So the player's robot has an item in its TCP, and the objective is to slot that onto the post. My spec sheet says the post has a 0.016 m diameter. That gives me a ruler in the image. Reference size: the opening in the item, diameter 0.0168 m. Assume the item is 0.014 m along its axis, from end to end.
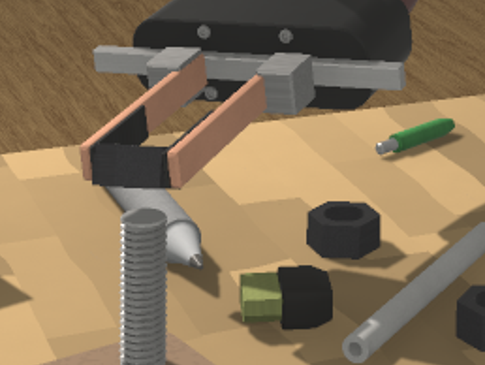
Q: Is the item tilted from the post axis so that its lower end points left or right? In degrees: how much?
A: Left, 5°

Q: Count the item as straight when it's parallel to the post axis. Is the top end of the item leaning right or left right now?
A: Right

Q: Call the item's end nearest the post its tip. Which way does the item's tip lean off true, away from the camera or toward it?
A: Toward

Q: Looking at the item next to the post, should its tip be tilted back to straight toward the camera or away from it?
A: Its tip should be tilted back away from the camera.

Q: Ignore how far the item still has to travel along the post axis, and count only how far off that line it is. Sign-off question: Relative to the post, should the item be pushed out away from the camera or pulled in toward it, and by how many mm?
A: Out away from the camera, 4 mm

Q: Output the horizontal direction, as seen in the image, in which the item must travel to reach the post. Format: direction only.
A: right

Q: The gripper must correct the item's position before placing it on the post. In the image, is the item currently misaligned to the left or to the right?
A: To the left
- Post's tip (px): [143, 216]
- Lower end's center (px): [136, 187]
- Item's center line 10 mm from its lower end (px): [139, 156]
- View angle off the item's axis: 89°
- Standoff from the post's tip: 12 mm
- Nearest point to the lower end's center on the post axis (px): [143, 182]
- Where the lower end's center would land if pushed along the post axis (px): [136, 221]
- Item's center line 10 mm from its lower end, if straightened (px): [136, 158]
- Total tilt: 20°
